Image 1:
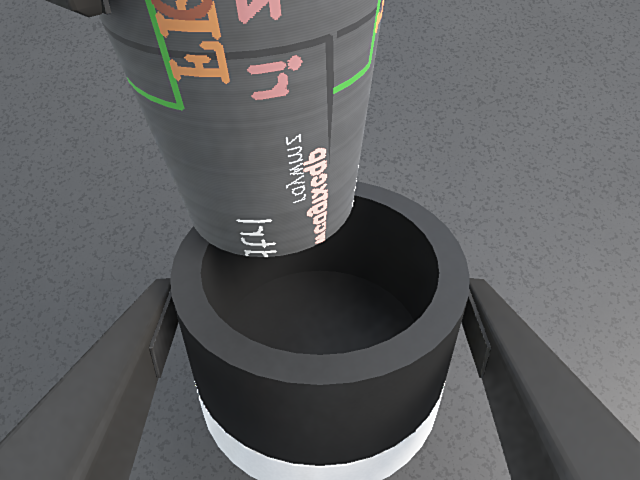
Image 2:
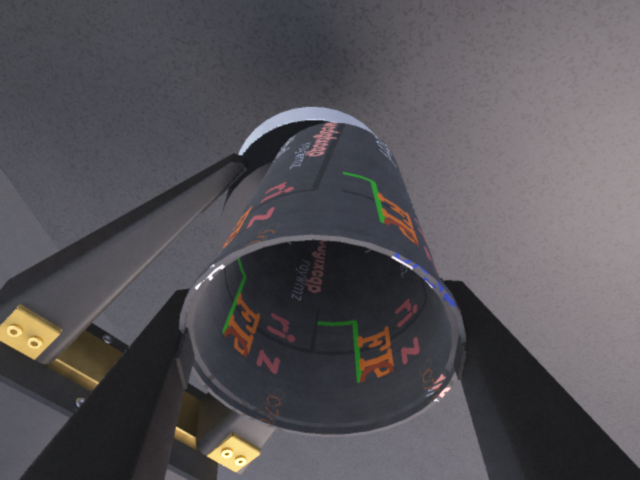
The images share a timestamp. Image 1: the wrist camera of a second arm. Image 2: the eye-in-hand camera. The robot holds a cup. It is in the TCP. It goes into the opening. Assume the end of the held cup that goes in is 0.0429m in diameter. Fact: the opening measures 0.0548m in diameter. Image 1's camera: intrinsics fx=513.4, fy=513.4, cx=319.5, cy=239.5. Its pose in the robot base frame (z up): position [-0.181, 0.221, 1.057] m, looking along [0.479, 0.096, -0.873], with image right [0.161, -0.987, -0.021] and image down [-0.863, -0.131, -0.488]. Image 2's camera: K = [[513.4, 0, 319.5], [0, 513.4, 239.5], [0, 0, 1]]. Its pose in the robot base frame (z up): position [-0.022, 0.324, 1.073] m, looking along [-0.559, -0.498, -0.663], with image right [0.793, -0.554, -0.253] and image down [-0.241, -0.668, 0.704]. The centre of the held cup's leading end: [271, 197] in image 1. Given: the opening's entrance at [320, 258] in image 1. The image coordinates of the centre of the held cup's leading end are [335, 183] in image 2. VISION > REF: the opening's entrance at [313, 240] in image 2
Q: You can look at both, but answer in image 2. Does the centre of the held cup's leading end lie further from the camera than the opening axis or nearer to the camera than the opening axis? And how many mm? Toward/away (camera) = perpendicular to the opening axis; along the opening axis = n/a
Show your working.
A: Image 2: tip at [335, 183], opening at [313, 240]
Image 1: tip at [271, 197], opening at [320, 258]
Let g be the gap along the axis, d the offset away from image 2's camera, and s the offset to the right in image 2
s ≈ 8.5 mm
In image 2 it looks -18.9 mm out along the axis: 0.55 g + 0.83 d - 0.03 s = -18.9
In image 1 it looks 16.2 mm out along the axis: 0.74 g - 0.43 d + 0.52 s = 16.2
Solving: g = 2.1 mm, d = -23.8 mm
Answer: nearer, 23.8 mm

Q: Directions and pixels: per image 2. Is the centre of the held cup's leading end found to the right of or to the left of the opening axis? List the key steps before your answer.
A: Tip at [335, 183], opening at [313, 240]
Gap along the axis ≈ 2.2 mm
Pushed straight in, it lands at [334, 180]
Its miss has a component of 24.4 px to the right
Scale that way ≈ 2.86 px/mm
Offset = 24.4 / 2.86 = 8.5 mm
Answer: right

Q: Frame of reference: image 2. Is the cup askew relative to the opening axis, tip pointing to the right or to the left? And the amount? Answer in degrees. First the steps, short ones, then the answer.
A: Tip at [335, 183]
50 mm back along its center line: [326, 278]
If it were straight, that would be at [344, 274]
The difference has a component of 17.7 px to the left
At about 3.95 px/mm, that's 17.7 / 3.95 = 4.5 mm
Its tail end leans asin(4.5 / 50) = 5° that way, so its tip points to the right
Answer: right, 5°

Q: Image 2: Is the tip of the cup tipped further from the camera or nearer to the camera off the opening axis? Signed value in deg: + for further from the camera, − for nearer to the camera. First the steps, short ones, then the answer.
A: If it were straight, the cup would be seen about 27° from end-on
It's seen about 29° from end-on
Its tail end leans 29 - 27 = 2° further from the camera, so its tip points nearer to the camera
Answer: -2
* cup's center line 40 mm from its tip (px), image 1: [251, 50]
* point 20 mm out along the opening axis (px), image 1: [320, 187]
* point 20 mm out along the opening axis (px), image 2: [314, 273]
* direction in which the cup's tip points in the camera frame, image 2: [0.07, -0.57, 0.82]
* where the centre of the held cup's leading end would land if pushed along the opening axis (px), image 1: [272, 203]

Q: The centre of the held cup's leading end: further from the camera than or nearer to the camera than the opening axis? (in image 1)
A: further

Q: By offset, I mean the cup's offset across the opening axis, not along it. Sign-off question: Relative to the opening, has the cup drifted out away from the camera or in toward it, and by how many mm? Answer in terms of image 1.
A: Out away from the camera, 22.5 mm
